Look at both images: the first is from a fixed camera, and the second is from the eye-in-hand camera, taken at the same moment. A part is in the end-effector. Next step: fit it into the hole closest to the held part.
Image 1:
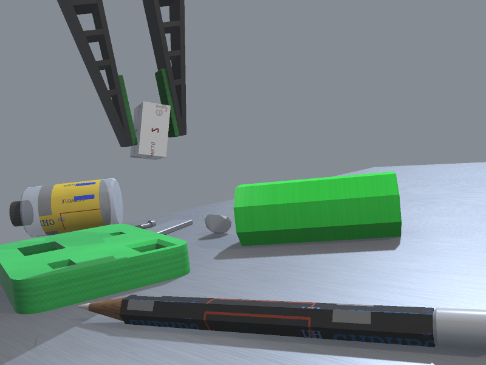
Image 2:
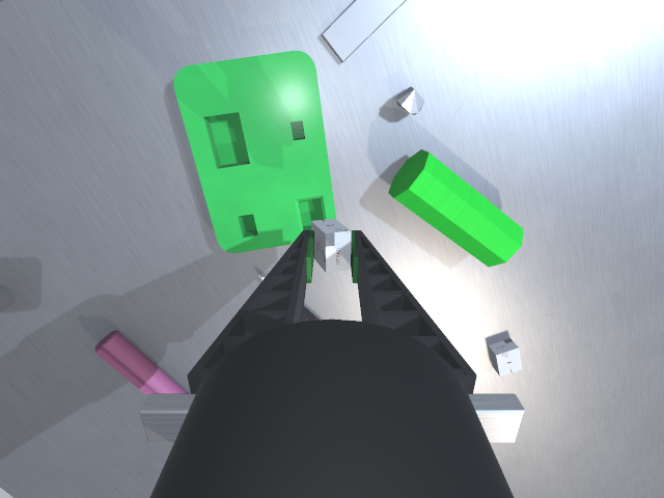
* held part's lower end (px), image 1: (147, 157)
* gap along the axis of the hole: 44 mm
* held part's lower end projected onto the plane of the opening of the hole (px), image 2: (318, 214)
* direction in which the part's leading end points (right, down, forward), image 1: [-0.08, 1.00, -0.06]
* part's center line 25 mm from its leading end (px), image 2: (338, 251)
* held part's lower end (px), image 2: (323, 237)
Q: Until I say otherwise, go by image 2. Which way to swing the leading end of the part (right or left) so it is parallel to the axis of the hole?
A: right
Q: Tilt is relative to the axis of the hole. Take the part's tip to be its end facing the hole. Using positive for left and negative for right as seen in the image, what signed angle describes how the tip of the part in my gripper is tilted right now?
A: 13°
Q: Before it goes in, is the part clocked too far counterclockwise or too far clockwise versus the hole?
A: clockwise
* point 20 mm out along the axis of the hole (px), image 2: (313, 225)
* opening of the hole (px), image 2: (311, 215)
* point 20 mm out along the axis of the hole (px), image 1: (145, 206)
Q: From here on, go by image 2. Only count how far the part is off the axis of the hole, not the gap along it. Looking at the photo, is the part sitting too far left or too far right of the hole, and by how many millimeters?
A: Too far right, 4 mm
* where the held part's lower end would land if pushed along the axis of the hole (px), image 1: (158, 243)
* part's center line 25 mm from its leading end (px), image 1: (151, 108)
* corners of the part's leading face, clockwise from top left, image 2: (310, 220), (334, 218), (334, 253), (312, 256)
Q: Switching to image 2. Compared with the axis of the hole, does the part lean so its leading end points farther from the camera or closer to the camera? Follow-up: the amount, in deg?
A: farther, 1°
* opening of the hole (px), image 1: (150, 245)
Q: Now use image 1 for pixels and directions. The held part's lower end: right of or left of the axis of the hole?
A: right
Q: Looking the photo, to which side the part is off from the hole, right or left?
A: Right
